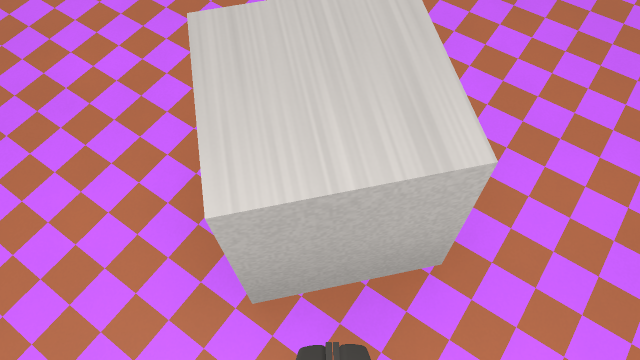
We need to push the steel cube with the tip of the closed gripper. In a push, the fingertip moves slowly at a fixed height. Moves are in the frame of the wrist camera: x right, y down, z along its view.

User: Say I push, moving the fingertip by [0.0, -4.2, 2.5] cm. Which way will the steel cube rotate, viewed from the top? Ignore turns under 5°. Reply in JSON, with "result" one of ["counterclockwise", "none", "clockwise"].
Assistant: {"result": "none"}

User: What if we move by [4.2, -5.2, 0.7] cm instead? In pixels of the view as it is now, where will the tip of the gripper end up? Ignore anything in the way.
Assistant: [503, 139]
